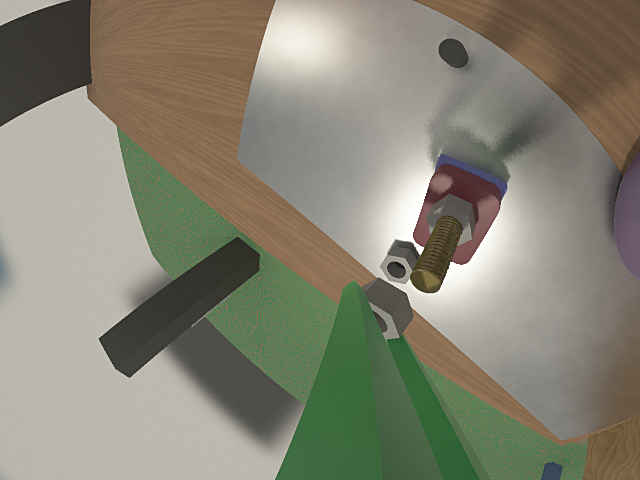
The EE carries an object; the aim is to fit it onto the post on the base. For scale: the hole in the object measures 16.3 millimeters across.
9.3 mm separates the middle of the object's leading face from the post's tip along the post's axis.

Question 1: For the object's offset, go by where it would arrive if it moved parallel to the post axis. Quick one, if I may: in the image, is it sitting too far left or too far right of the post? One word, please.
left

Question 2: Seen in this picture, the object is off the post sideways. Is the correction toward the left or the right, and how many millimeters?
Toward the right, 11.2 mm

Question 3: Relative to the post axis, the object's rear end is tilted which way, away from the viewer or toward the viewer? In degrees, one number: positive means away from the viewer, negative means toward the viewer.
-1

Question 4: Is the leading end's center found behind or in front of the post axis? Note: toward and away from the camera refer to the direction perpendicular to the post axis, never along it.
Behind

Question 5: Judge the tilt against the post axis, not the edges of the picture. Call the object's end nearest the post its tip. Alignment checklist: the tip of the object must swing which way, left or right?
left

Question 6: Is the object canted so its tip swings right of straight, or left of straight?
Right
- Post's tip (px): (424, 282)
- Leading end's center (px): (388, 300)
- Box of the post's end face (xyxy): [410, 271, 439, 293]
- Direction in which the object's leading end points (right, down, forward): [0.65, -0.57, 0.50]
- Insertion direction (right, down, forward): [0.57, -0.63, 0.53]
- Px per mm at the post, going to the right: 2.1
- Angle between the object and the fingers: 50 degrees
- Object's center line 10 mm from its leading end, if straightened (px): (378, 316)
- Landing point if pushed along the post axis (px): (396, 286)
